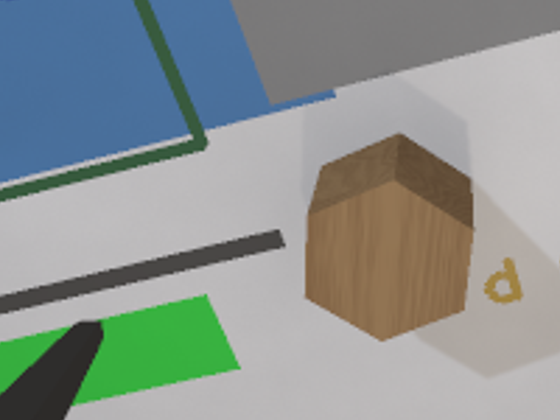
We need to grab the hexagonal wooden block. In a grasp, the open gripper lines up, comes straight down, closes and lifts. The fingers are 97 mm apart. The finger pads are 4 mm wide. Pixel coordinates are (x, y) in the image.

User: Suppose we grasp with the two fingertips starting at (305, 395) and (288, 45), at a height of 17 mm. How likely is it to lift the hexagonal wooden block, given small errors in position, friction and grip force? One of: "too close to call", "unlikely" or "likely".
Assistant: unlikely
